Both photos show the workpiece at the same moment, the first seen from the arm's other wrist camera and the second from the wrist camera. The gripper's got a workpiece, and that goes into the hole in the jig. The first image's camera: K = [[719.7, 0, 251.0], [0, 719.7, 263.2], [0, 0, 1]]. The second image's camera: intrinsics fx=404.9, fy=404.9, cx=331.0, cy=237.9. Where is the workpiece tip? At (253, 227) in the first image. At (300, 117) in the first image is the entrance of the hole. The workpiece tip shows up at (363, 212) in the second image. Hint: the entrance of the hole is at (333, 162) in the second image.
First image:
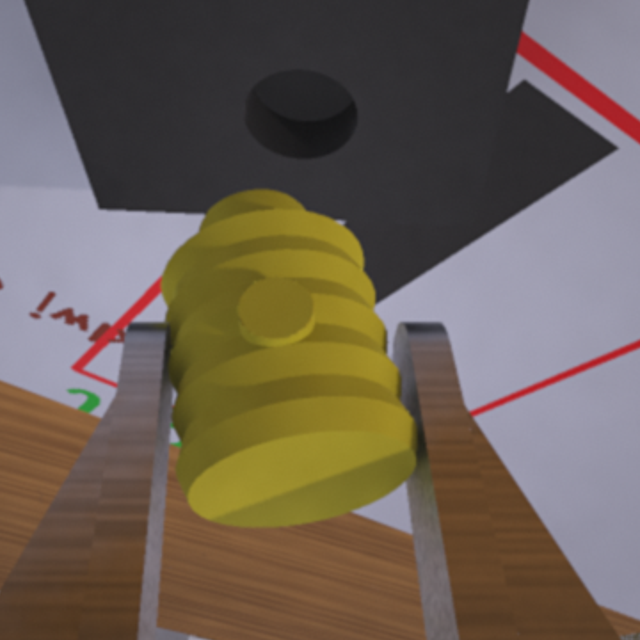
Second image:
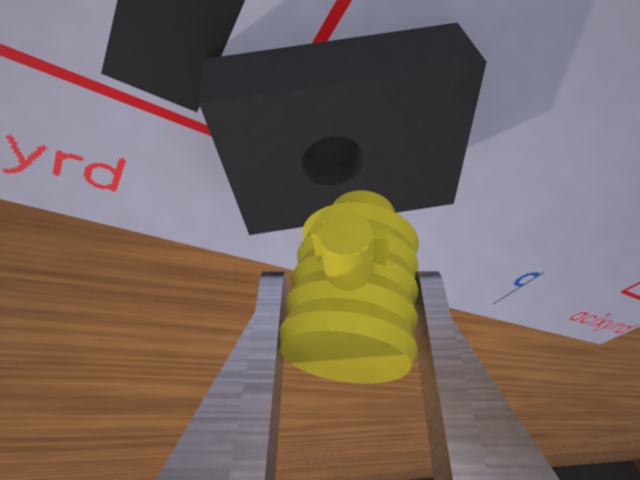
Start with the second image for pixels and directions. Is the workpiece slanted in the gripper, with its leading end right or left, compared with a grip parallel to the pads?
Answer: Right
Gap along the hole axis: 21.0 mm
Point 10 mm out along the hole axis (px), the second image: (338, 187)
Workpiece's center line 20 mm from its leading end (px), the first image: (277, 351)
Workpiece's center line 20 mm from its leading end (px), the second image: (354, 283)
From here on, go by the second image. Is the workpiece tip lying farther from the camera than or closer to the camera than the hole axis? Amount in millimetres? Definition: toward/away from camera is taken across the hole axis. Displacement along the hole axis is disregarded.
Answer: 1.2 mm closer
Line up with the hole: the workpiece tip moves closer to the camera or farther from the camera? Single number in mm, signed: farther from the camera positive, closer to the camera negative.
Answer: 1.2
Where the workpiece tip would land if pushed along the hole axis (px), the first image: (270, 124)
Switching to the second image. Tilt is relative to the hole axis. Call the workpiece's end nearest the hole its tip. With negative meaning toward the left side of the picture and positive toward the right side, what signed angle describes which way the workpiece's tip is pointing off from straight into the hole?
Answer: +15.6°
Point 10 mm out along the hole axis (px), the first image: (293, 163)
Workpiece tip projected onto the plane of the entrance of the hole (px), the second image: (349, 155)
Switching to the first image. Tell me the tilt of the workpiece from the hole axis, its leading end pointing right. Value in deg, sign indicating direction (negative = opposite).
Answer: -15.5
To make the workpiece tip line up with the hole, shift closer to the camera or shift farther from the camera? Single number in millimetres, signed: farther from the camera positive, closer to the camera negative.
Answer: -2.4
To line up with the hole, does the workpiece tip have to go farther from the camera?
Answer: No
